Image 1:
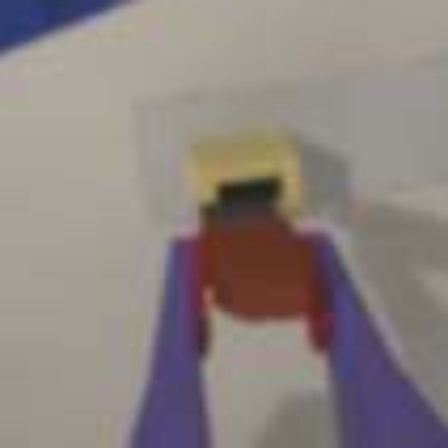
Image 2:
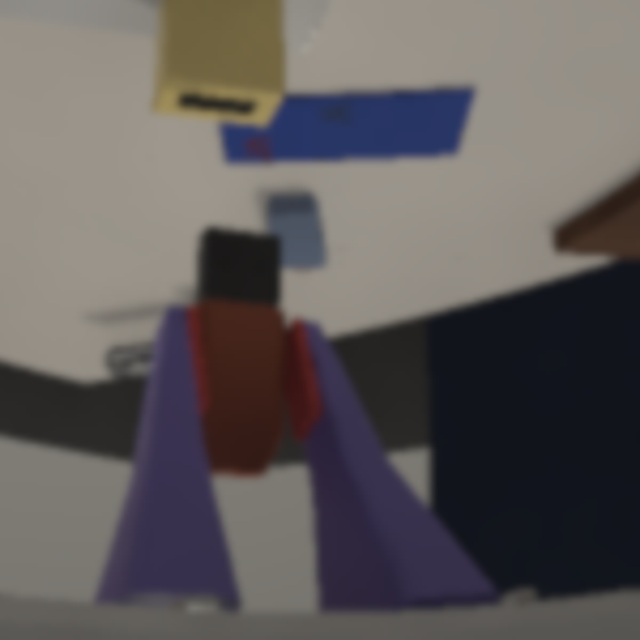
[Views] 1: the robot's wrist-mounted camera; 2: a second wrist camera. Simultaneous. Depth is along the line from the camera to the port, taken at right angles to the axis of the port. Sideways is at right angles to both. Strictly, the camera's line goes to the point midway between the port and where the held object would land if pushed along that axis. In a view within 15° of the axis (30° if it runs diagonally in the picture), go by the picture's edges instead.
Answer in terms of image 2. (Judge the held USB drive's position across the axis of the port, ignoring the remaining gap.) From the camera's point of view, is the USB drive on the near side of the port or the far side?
The far side.
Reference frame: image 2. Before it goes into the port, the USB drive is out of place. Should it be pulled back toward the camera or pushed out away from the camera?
Pulled back
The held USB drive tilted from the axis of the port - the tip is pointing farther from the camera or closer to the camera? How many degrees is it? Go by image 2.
0°
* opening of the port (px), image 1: [250, 192]
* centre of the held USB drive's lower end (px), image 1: [236, 214]
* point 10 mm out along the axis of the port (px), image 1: [258, 208]
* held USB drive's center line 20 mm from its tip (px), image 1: [253, 257]
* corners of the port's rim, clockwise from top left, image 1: [214, 184], [282, 174], [284, 199], [217, 209]
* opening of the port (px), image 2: [217, 104]
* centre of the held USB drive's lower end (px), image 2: [239, 234]
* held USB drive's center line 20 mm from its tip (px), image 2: [235, 362]
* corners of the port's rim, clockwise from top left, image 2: [181, 92], [259, 101], [251, 115], [175, 107]
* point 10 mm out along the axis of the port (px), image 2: [215, 162]
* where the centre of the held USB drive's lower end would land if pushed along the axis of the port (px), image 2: [242, 116]
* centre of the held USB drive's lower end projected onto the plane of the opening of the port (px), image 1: [222, 179]
